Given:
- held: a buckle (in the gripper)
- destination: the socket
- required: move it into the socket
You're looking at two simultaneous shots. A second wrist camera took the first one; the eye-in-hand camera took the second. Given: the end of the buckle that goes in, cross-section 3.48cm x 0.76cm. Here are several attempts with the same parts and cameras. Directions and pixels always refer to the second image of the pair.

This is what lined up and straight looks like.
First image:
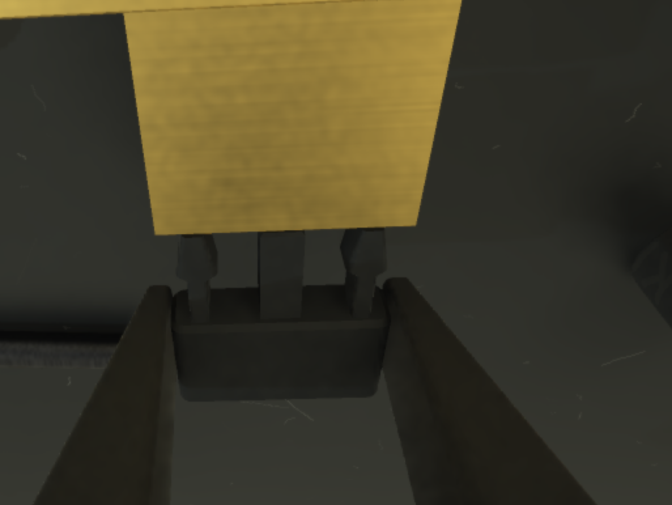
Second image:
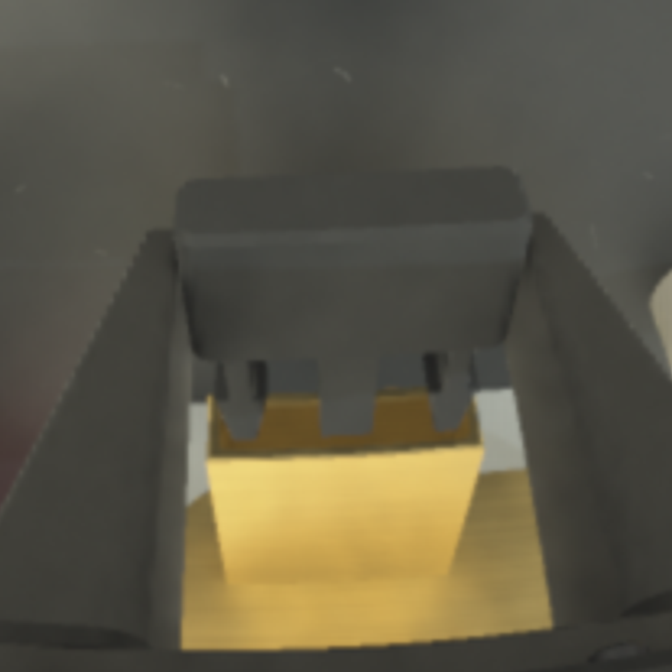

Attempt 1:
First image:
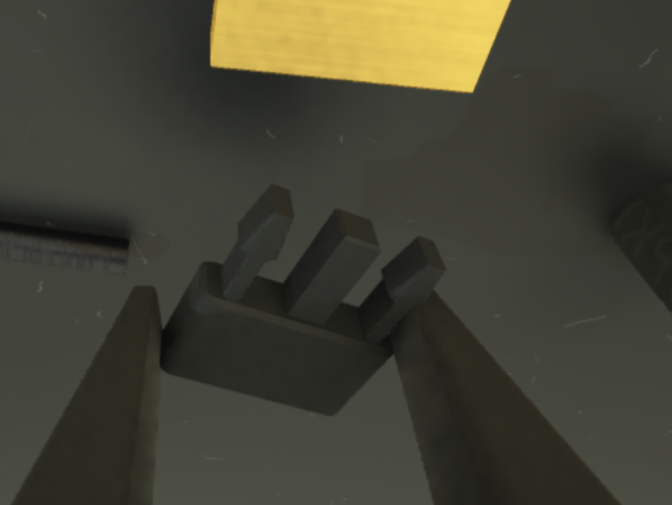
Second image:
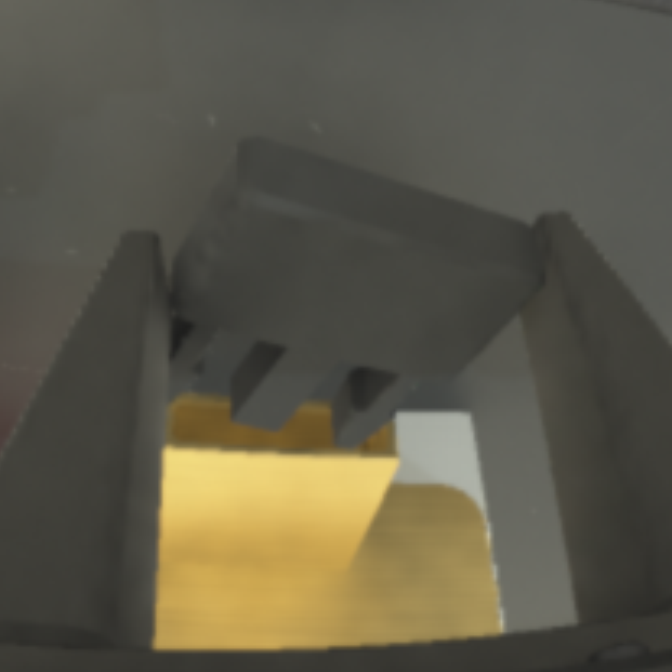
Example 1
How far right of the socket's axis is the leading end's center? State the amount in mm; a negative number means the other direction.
-4.9

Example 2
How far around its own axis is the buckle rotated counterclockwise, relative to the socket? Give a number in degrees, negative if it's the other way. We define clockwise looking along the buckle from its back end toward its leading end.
0

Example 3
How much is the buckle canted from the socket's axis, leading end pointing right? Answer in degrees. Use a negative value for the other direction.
-17

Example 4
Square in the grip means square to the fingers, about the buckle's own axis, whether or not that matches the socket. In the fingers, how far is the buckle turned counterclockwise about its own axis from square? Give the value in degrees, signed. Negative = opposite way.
0

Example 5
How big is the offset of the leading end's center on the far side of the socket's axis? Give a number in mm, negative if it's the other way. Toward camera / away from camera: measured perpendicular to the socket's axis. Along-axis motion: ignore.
-12.4

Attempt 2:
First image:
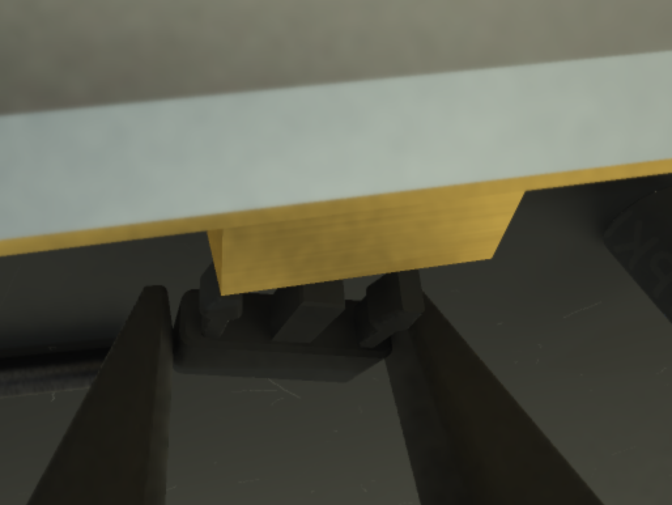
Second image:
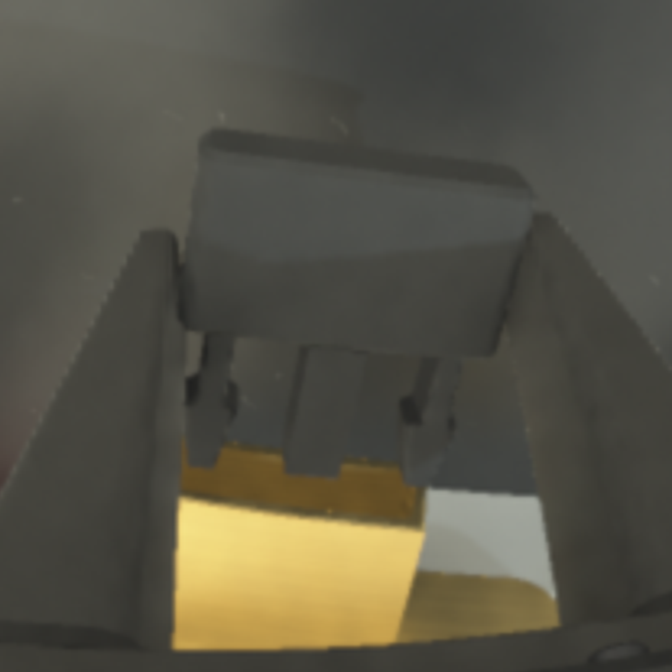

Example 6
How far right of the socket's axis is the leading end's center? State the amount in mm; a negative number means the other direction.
2.9

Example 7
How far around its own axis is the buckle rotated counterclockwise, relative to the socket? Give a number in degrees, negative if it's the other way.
10

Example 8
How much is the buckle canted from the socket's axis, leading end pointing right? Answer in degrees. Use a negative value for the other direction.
-6

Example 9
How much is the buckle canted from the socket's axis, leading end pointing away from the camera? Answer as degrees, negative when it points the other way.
-18

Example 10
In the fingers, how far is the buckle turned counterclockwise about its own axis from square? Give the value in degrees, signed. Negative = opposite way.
2

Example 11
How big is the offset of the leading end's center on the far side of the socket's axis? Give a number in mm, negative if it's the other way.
-1.1

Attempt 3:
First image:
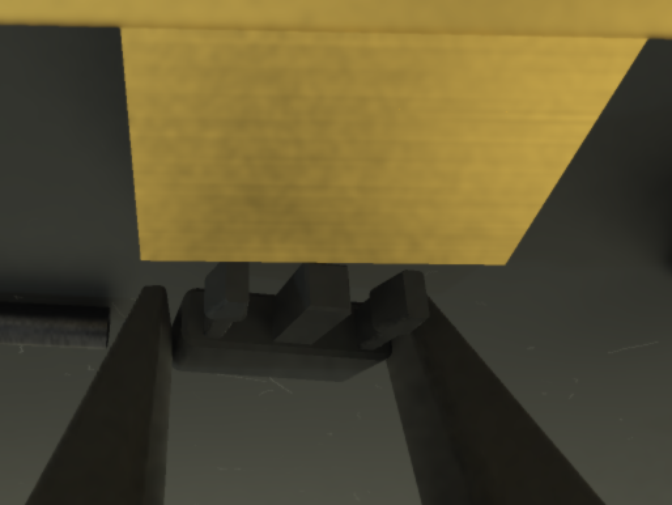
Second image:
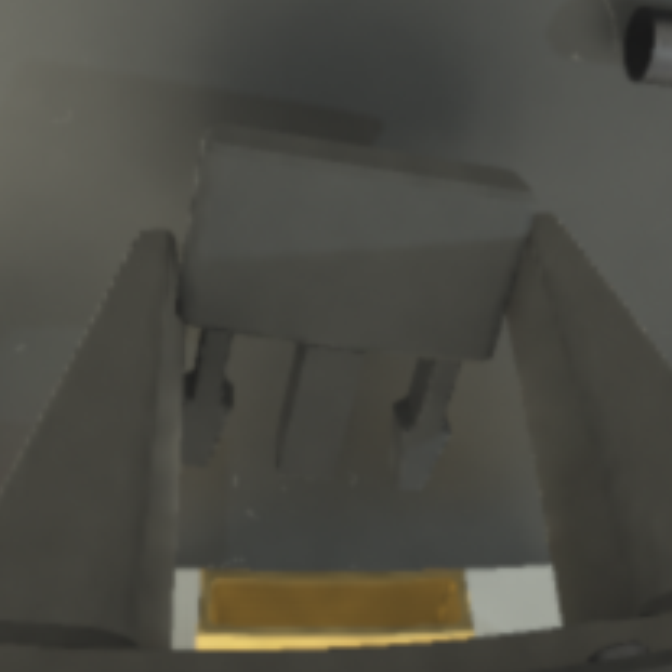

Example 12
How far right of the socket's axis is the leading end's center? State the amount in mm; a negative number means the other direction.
-7.6

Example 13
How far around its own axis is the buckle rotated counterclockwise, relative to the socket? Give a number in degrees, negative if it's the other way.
1

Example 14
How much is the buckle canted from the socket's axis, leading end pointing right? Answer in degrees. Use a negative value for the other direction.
-5

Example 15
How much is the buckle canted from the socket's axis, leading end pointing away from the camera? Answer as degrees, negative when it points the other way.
-17

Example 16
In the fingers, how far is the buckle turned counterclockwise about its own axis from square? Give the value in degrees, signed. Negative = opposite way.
3

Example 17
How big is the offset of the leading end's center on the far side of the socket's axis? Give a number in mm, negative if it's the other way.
6.7

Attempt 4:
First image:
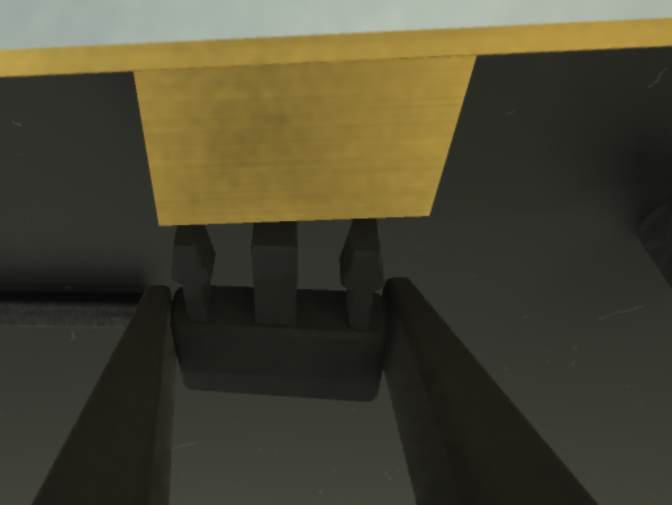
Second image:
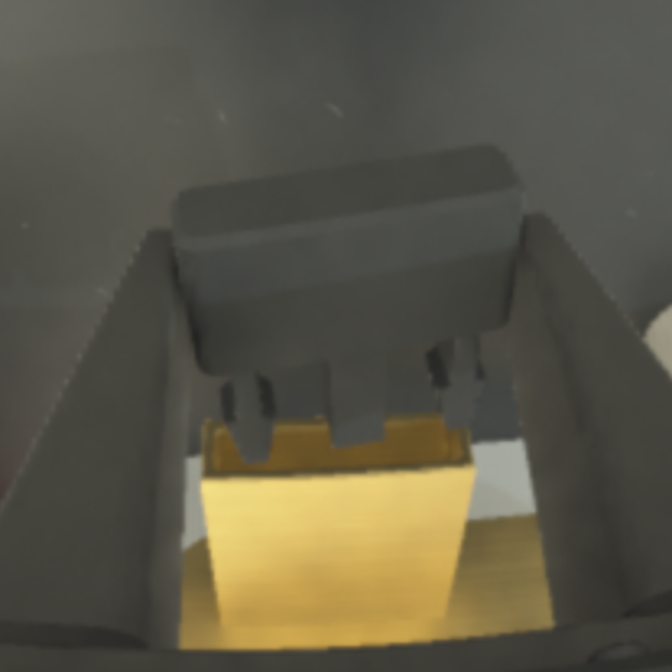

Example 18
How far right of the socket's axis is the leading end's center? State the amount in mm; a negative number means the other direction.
2.2

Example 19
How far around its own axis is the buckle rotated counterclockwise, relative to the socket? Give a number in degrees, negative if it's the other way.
7

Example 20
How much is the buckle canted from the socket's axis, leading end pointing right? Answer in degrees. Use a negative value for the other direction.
2

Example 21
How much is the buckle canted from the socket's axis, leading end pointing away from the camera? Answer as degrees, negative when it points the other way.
2

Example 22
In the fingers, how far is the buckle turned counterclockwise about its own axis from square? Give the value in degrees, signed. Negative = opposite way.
7

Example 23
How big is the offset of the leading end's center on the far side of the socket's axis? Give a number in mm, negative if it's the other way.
-1.3
